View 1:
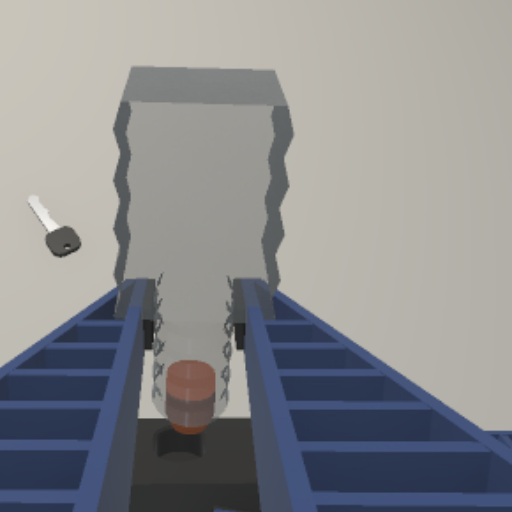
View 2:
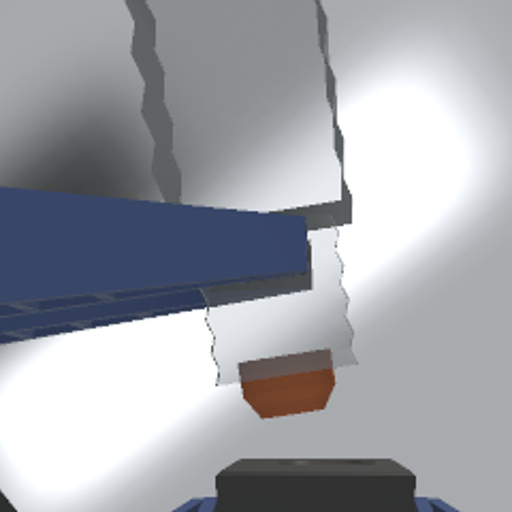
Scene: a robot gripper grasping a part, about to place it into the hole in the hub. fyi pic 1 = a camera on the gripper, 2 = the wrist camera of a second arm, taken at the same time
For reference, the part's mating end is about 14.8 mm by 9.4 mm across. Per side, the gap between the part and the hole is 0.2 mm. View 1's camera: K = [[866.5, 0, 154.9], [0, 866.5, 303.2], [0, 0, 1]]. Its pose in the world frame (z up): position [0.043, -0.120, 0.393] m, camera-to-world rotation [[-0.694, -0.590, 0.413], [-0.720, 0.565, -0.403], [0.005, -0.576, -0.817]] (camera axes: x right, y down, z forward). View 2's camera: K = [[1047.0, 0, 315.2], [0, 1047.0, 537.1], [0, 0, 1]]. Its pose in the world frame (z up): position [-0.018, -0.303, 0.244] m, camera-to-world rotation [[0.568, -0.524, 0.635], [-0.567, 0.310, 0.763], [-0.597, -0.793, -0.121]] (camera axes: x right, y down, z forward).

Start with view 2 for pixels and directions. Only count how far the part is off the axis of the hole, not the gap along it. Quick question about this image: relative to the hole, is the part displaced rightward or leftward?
It's displaced leftward.

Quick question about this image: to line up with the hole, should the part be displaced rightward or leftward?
It should be displaced rightward.

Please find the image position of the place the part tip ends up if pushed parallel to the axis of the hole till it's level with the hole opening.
x=293, y=463

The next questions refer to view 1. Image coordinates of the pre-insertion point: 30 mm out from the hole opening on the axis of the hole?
x=178, y=302

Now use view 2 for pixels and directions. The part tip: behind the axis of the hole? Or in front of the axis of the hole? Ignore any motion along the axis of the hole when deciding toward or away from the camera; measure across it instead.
In front

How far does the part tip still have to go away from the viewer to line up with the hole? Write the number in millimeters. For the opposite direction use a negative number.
+1.8

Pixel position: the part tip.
x=292, y=413

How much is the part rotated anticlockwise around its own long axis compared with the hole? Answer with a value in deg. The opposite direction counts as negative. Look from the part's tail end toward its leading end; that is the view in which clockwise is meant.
-1.7

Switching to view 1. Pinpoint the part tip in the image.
x=189, y=419

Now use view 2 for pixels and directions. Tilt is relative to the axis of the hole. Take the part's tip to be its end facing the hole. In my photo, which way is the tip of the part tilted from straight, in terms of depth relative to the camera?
Away from the camera

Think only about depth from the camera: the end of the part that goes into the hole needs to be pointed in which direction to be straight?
Toward the camera

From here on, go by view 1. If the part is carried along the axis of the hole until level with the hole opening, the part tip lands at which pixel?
x=189, y=455

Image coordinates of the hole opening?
x=179, y=442

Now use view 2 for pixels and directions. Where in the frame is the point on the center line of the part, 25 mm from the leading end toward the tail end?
x=267, y=252

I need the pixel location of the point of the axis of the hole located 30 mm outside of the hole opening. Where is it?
x=327, y=271

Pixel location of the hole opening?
x=327, y=462

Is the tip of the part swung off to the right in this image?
Yes.

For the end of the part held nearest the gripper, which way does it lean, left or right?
left

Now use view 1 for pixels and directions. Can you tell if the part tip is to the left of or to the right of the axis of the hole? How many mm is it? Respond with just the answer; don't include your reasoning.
2.0 mm right
